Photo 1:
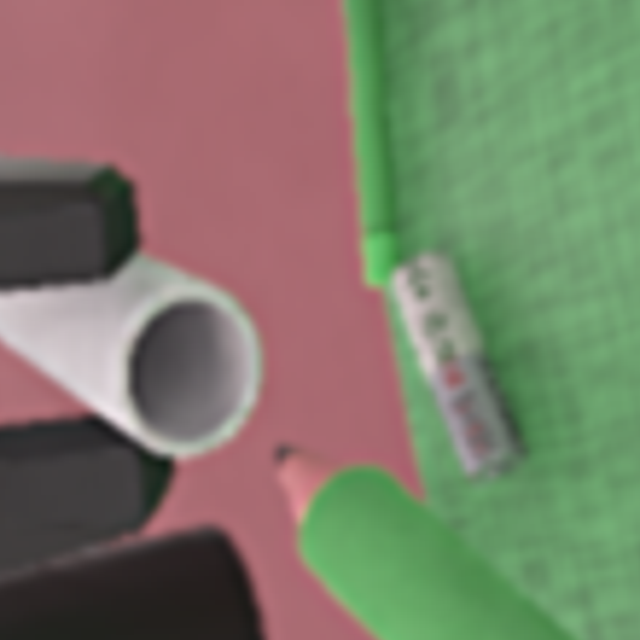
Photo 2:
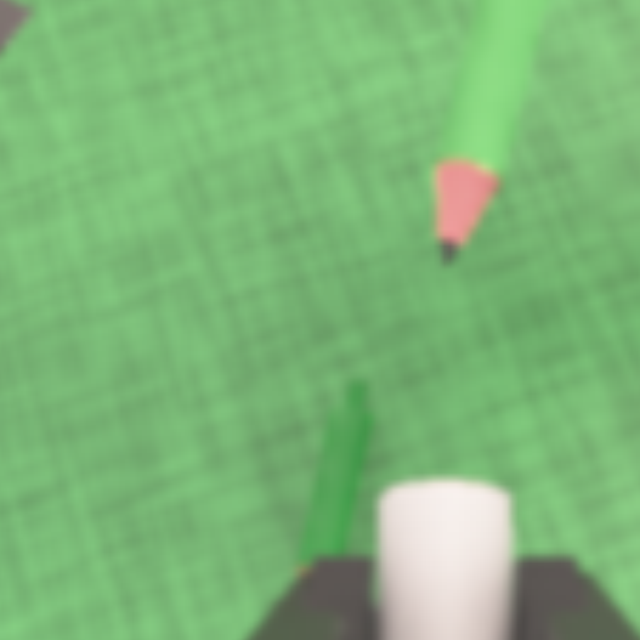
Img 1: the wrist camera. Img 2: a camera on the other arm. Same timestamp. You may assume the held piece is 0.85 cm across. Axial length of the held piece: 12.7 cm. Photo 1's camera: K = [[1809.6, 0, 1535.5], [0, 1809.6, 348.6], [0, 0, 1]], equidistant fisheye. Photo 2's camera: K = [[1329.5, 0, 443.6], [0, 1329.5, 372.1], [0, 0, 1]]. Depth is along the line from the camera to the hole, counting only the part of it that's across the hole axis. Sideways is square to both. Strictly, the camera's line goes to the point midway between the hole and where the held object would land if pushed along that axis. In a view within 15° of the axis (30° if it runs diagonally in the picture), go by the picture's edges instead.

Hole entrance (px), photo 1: [189, 371]
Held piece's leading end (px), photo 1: [279, 449]
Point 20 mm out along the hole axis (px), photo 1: [279, 421]
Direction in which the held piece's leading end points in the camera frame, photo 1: [-0.85, -0.38, 0.35]
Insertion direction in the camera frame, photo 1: [-0.88, -0.17, 0.44]
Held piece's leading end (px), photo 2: [444, 265]
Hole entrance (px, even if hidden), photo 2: [445, 497]
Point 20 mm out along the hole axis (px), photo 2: [445, 325]
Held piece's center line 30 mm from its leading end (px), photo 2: [500, 44]
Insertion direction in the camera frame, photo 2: [0.00, 0.95, -0.32]
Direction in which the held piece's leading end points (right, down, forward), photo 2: [-0.23, 0.92, -0.33]
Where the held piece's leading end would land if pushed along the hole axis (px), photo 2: [445, 491]
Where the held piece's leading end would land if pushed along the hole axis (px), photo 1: [160, 378]
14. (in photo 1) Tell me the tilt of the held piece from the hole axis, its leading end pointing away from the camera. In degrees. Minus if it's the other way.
-9.0
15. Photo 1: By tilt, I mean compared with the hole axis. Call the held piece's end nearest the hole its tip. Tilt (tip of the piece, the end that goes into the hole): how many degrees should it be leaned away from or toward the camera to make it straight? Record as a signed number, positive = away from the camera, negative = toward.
9.0°
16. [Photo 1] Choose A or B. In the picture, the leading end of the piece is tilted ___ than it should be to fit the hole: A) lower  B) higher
B
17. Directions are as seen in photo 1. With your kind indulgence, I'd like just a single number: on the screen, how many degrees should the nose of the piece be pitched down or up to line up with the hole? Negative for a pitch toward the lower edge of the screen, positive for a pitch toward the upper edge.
-9.4°
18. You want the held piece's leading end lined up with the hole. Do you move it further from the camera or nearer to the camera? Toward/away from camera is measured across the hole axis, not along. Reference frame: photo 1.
Further
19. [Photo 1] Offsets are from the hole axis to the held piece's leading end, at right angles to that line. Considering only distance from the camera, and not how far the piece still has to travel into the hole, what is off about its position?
It is too close to the camera
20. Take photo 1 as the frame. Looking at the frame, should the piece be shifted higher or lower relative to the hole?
Higher
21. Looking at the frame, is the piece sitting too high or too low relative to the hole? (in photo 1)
Too low
